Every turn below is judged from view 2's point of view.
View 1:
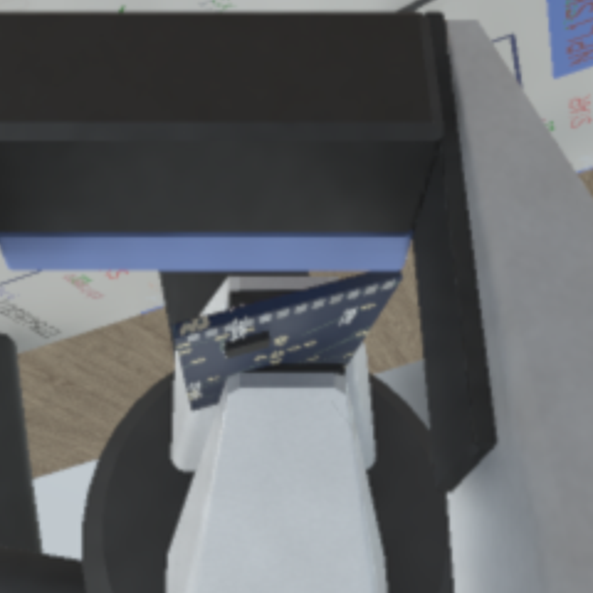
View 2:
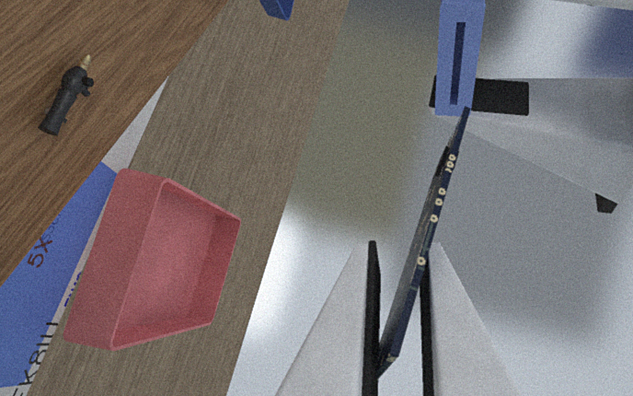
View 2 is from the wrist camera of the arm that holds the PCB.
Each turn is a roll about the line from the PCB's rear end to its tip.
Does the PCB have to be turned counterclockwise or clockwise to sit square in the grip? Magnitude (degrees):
14.9° counterclockwise

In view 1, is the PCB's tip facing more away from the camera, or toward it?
Toward

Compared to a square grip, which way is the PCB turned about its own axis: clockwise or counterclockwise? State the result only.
Clockwise
